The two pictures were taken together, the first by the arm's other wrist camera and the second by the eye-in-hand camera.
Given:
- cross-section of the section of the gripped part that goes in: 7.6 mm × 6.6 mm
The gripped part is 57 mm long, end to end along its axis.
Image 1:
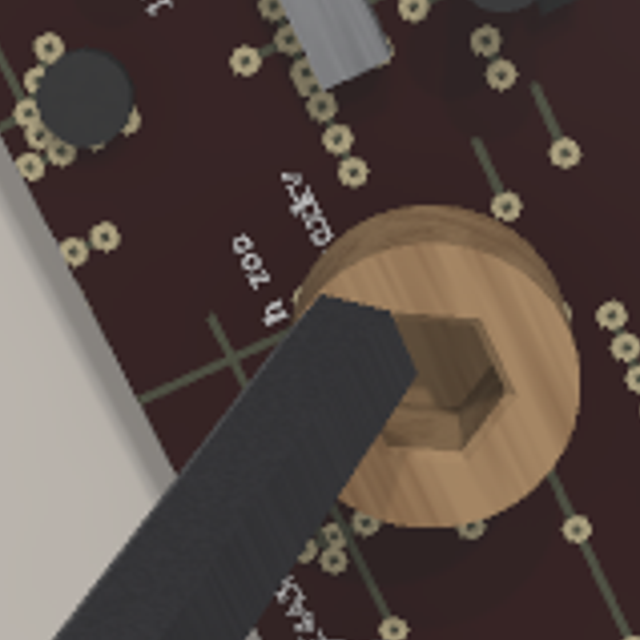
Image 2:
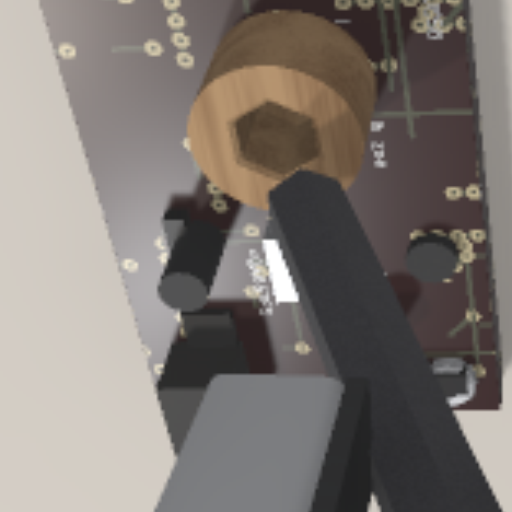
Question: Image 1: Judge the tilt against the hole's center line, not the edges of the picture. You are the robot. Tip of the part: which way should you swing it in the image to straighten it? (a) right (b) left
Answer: b
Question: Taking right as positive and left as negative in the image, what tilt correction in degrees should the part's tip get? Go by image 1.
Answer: -17°
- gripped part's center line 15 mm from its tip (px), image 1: (250, 496)
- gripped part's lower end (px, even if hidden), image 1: (352, 352)
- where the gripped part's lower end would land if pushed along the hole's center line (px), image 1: (353, 335)
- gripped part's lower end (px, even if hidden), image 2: (303, 201)
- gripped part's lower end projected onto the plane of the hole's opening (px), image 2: (309, 180)
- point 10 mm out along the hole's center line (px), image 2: (255, 206)
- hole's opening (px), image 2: (275, 141)
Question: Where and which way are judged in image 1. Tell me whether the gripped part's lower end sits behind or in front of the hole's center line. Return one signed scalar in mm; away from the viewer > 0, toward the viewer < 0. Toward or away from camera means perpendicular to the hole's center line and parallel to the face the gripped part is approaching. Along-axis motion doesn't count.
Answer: -2.9
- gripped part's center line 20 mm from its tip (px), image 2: (356, 320)
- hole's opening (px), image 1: (429, 388)
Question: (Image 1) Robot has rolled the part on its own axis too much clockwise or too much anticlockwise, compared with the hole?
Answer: clockwise
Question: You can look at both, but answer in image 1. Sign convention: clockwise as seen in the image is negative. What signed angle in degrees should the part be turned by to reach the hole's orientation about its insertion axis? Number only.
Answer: 4
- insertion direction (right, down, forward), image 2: [0.02, -0.60, 0.80]
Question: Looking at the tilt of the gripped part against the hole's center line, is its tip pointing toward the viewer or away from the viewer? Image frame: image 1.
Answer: toward
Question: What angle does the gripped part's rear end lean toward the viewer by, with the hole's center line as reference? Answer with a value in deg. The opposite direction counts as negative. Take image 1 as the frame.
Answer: -14
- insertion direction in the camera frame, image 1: [0.12, -0.31, 0.94]
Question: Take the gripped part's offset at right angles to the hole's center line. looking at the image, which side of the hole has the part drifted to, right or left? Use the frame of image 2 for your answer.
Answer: right
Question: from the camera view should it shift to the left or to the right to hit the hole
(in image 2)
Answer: to the left
